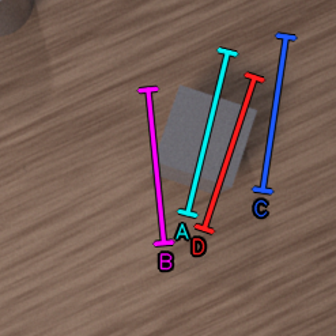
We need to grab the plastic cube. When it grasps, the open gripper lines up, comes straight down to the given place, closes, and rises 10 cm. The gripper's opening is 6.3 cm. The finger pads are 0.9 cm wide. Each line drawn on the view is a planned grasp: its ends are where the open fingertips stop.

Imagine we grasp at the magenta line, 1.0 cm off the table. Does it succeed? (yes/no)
no
